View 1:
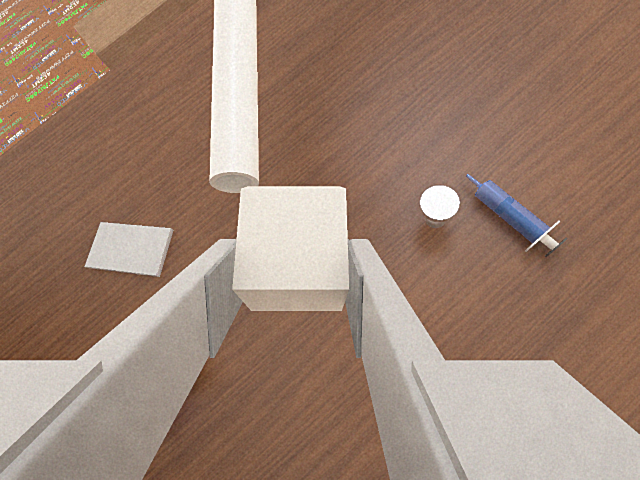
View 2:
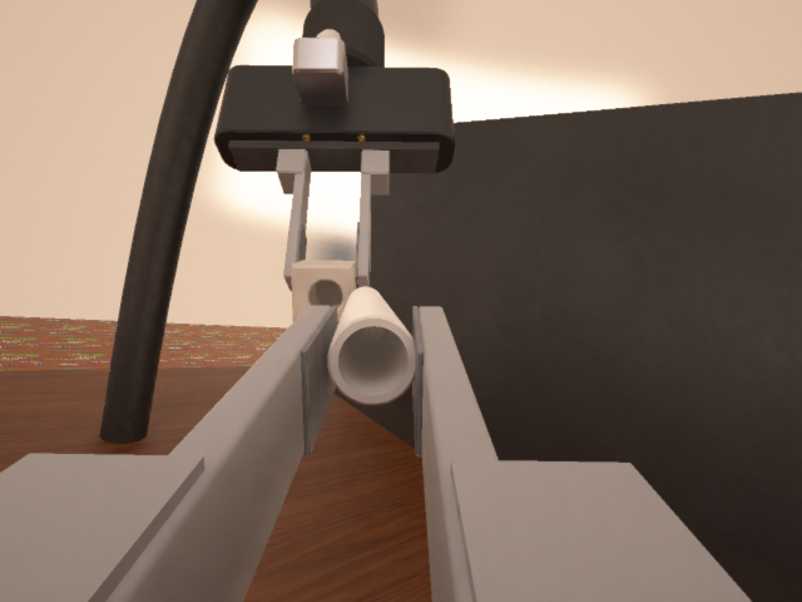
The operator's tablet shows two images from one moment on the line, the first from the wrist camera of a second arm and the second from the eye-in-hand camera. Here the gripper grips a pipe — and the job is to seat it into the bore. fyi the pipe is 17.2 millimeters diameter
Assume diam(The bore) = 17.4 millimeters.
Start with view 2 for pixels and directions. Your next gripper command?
Swing the pipe's tail end 3° left and 5° down in the image, pivoting on its tip. Shift the pipe 20.7 mm left and 2.0 mm up in the image. Then slide it straight in.
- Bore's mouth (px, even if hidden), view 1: [291, 207]
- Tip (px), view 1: [234, 183]
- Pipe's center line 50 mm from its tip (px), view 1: [235, 68]
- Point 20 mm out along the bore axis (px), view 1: [292, 158]
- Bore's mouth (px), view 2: [325, 297]
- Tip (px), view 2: [365, 304]
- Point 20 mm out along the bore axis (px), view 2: [319, 303]
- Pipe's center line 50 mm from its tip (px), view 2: [366, 314]
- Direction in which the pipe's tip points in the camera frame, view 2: [-0.08, -0.06, 0.99]
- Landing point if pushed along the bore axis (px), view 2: [366, 300]
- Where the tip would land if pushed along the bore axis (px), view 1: [232, 209]
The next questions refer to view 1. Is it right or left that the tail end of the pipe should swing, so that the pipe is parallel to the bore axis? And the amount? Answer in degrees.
Right, 4°
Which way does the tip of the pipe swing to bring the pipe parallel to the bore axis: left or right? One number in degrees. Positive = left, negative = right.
4
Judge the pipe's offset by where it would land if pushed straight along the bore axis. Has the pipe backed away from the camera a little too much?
Yes
